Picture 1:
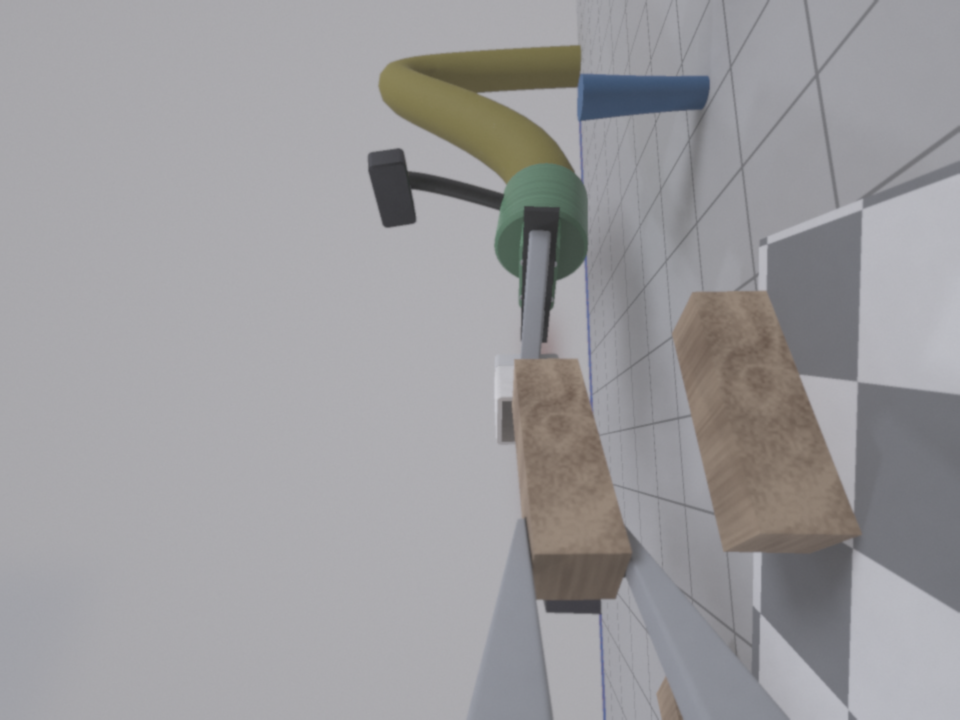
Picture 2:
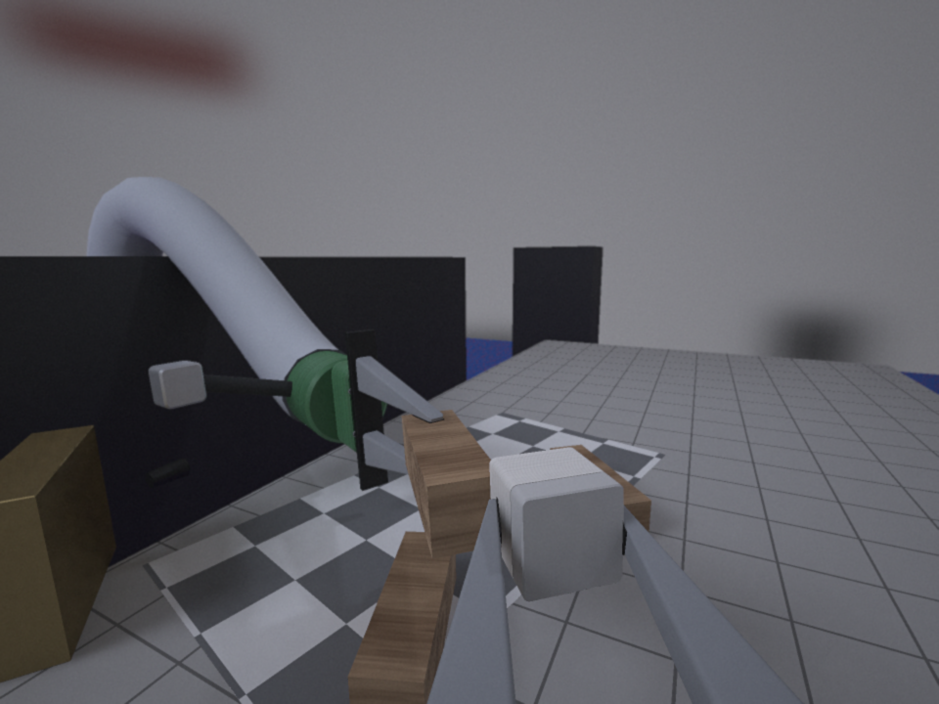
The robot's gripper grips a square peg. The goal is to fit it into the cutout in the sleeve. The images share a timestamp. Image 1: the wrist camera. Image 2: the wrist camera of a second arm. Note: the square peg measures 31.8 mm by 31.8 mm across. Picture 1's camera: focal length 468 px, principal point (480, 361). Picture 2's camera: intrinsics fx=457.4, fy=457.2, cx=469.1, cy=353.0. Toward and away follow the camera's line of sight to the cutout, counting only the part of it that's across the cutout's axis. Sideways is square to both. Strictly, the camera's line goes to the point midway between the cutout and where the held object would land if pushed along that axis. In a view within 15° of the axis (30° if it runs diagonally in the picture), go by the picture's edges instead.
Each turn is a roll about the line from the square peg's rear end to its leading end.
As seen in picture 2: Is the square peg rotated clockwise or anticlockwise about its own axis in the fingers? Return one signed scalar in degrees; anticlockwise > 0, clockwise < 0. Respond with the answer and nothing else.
0
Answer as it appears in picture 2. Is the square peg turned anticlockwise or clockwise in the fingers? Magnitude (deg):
0 degrees
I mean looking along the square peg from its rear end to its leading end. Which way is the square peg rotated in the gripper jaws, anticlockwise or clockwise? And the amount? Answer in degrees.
0 degrees
